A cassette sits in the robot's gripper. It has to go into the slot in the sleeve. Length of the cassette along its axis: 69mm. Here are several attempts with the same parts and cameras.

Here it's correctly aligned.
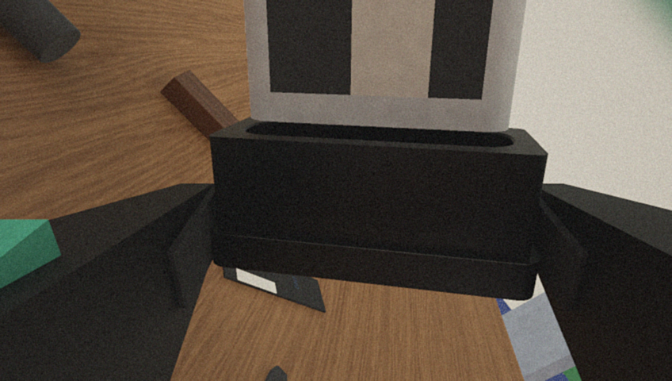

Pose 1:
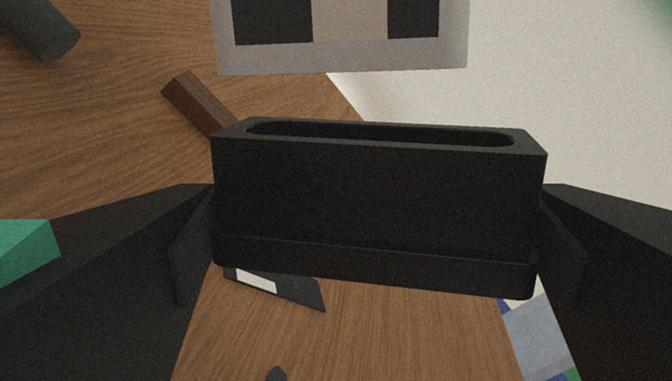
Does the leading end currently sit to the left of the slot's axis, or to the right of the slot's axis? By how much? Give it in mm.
6.5 mm left

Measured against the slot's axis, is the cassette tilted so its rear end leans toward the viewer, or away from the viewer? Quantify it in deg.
2° away

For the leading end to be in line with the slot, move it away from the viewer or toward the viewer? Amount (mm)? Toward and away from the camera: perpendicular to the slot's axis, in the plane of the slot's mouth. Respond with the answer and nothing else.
5.0 mm toward
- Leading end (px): (339, 71)
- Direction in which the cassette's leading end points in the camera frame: [0.04, 0.95, 0.31]

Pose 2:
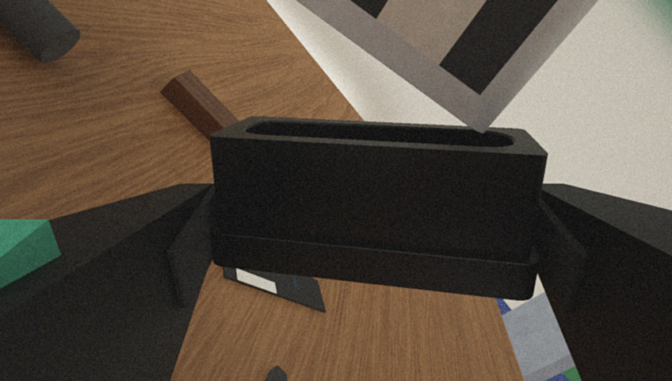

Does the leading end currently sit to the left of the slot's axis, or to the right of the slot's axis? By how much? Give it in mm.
0.8 mm right

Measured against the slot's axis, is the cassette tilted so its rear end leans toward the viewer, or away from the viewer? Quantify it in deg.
10° toward

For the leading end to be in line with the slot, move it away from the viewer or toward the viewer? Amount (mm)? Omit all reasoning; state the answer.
3.6 mm toward
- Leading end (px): (381, 55)
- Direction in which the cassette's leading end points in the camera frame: [-0.53, 0.72, 0.46]

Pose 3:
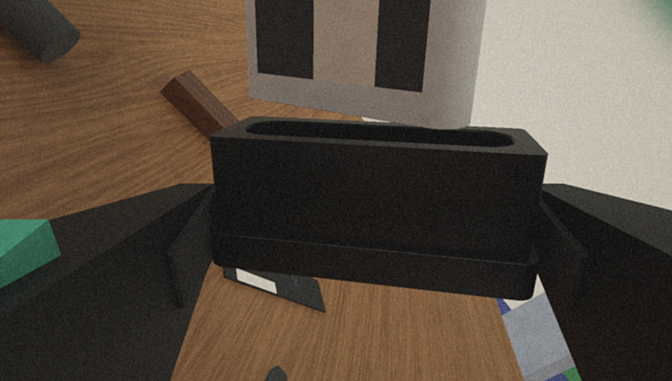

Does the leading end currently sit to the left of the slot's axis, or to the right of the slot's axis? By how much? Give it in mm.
5.0 mm left

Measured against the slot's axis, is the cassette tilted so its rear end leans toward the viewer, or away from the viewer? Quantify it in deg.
1° toward

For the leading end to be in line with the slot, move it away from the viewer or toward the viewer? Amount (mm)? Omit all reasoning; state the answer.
2.0 mm toward
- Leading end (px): (346, 107)
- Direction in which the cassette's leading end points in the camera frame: [-0.03, 0.93, 0.35]

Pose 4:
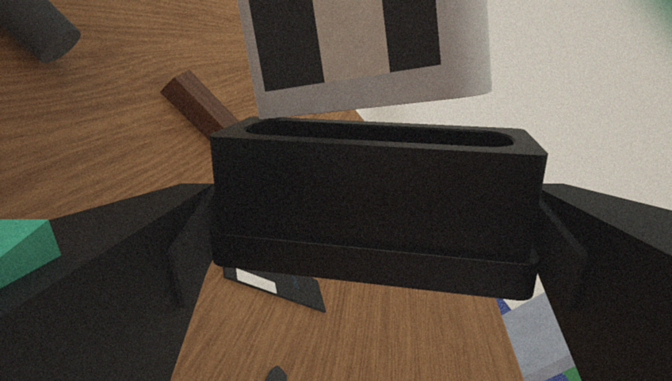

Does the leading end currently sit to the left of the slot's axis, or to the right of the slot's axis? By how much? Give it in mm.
2.4 mm left

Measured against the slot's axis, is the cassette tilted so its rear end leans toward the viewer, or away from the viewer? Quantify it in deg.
5° away

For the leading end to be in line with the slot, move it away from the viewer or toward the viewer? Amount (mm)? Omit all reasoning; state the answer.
1.2 mm toward
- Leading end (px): (361, 106)
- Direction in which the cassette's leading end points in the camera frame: [0.14, 0.96, 0.24]

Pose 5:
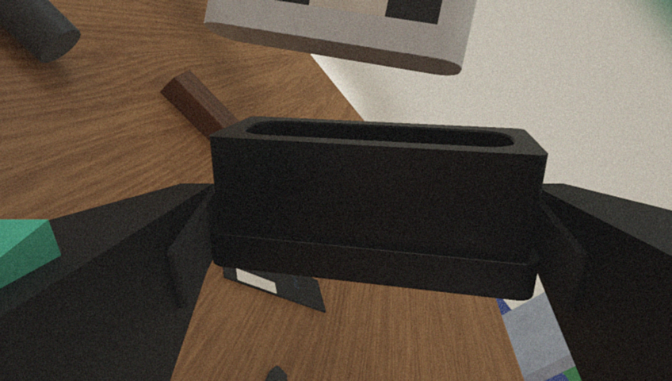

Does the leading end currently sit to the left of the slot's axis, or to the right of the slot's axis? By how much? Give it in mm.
8.0 mm left

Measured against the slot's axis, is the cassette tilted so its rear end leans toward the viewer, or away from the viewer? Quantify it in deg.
16° away

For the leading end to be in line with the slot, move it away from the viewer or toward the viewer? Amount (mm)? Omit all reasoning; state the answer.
1.7 mm toward
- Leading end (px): (329, 49)
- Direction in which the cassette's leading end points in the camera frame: [-0.20, 0.98, 0.07]

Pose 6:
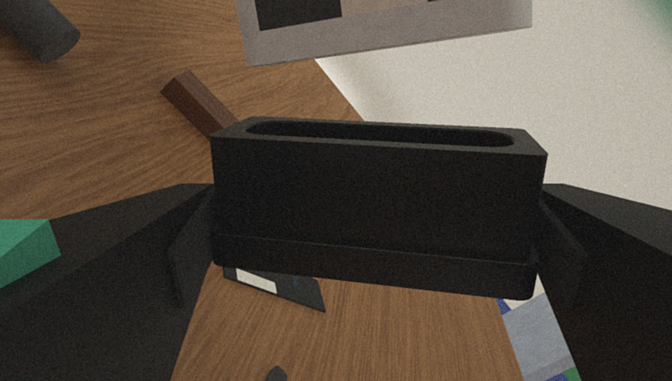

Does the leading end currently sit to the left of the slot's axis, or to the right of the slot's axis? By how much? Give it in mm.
0.0 mm

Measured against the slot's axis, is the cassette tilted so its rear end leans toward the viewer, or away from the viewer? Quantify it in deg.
3° away

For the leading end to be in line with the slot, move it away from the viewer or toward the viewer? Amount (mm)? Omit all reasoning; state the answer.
4.5 mm away
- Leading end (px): (377, 49)
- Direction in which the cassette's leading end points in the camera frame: [0.13, 0.95, 0.28]

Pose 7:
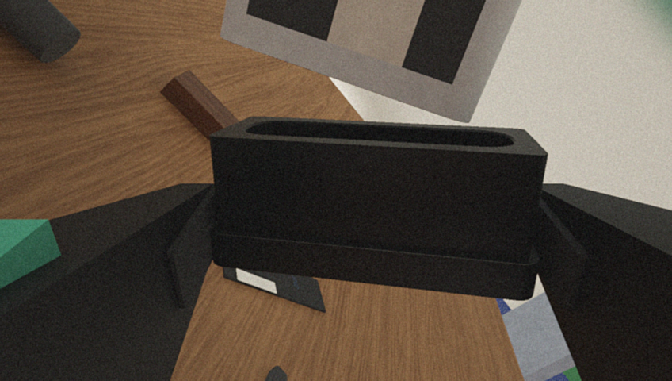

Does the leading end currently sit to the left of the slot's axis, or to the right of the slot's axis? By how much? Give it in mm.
5.4 mm left

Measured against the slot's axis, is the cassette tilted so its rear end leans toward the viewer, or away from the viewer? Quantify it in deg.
3° toward

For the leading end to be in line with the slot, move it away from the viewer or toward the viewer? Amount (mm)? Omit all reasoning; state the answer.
0.1 mm toward
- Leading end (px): (344, 77)
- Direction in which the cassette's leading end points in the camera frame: [-0.29, 0.88, 0.38]
